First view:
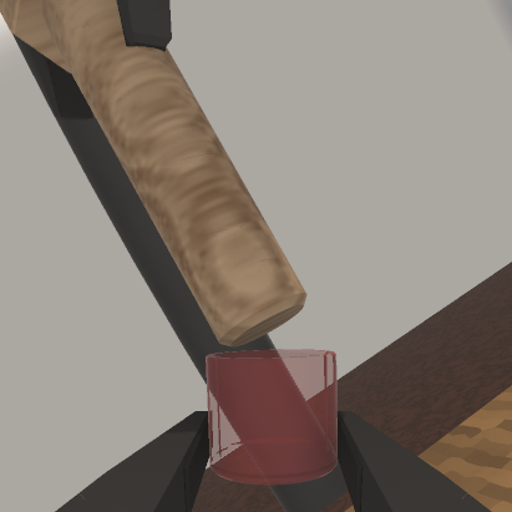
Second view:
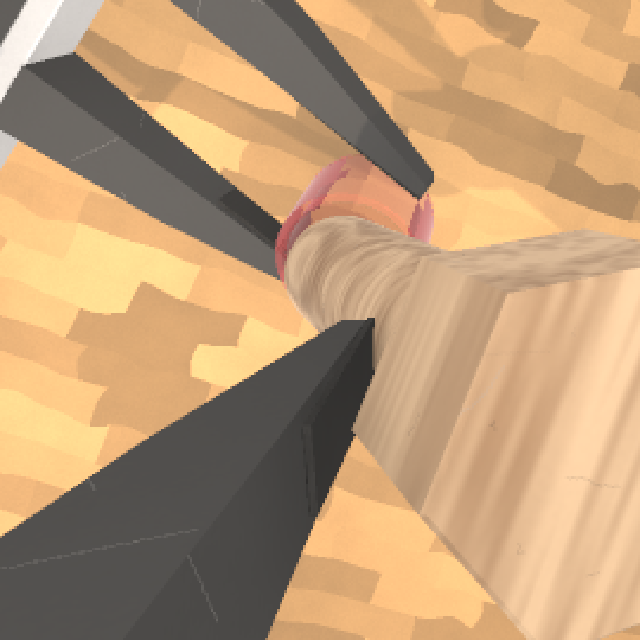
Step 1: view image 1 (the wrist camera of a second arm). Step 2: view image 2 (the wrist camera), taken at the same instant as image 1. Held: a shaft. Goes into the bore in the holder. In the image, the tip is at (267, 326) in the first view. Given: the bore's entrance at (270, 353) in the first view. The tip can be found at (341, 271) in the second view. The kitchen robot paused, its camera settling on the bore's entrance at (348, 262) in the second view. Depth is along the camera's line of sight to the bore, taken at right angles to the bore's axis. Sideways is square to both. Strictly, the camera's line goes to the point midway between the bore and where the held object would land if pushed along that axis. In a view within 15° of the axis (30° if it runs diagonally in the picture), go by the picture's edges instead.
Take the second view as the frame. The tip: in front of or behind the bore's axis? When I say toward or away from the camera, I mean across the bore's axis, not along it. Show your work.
The second view: tip at (341, 271), bore at (348, 262)
The first view: tip at (267, 326), bore at (270, 353)
Let g be the gap along the axis, d the offset away from the second view's camera, and s the offset to the right in the second view
s ≈ -0.4 mm
In the second view it looks 2.2 mm out along the axis: 0.46 g + 0.89 d = 2.2
In the first view it looks 6.1 mm out along the axis: 1.0 g + 0.01 d + 0.06 s = 6.1
Solving: g = 6.1 mm, d = -0.7 mm
=> In front
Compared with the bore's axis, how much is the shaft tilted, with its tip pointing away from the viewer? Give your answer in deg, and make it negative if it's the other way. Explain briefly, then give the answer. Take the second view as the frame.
Tip at (341, 271)
50 mm back along its center line: (417, 321)
If it were straight, that would be at (275, 416)
The difference has a component of 118.8 px toward the viewer
At about 5.76 px/mm, that's 118.8 / 5.76 = 20.6 mm
Its rear end leans asin(20.6 / 50) = 24° that way, so its tip points away from the viewer
=> 24
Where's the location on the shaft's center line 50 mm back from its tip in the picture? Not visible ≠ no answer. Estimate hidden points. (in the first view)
(164, 141)
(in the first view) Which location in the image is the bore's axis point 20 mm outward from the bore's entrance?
(268, 264)
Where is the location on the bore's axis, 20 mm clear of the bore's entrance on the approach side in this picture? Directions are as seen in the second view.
(327, 308)
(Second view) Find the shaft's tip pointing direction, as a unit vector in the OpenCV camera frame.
[-0.43, -0.13, 0.89]
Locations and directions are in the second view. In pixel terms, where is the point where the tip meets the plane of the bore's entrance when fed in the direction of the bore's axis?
(347, 258)
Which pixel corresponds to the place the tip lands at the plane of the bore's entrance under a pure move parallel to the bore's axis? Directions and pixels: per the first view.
(268, 353)
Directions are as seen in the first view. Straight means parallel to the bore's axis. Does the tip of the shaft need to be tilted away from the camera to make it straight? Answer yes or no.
yes
